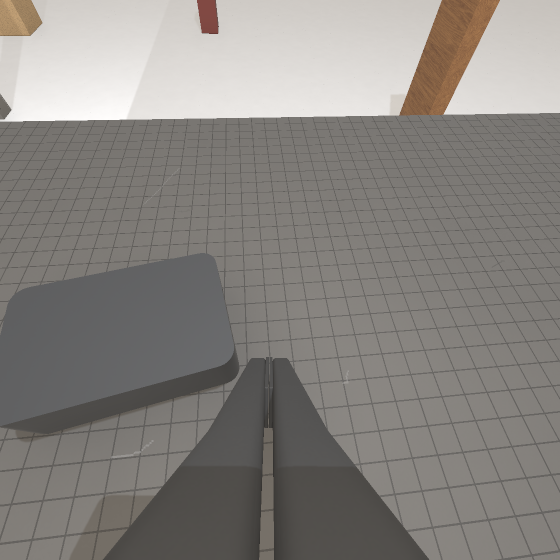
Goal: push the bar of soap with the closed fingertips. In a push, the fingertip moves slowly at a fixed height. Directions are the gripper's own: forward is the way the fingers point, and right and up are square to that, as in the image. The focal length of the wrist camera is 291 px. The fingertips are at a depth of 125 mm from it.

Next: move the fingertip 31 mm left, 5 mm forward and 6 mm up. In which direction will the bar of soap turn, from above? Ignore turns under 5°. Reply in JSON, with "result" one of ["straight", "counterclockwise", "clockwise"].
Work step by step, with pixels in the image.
The push goes from (269, 372) to (198, 354).
In the image, it goes mostly left.
The center of mass is at (130, 336).
The push's line passes through the center of mass.
Pushing left, through the center of mass, slides it with almost no turn.
Answer: {"result": "straight"}
